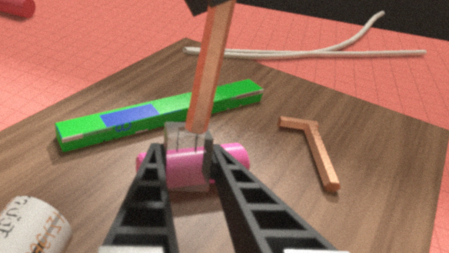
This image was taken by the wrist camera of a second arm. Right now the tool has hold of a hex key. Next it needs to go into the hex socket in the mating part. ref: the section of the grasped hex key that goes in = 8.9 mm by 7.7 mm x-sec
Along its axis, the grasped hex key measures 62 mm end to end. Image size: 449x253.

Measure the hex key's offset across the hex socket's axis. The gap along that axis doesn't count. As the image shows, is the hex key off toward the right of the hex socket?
Yes

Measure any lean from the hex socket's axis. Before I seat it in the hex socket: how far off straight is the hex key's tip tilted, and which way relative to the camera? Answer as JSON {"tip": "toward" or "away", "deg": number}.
{"tip": "away", "deg": 4}

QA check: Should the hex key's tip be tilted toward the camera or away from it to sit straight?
The tip should be tilted 4° toward the camera.

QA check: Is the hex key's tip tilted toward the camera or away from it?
The tip is tilted 4° away from the camera.

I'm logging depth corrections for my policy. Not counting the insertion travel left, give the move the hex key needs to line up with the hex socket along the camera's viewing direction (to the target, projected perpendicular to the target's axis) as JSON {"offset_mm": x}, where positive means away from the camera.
{"offset_mm": 7.7}

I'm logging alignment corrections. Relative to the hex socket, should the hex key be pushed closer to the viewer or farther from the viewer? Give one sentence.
It should be pushed farther from the viewer.

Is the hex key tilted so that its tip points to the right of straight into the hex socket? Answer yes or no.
no

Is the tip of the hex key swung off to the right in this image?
No.

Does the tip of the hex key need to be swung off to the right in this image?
Yes.
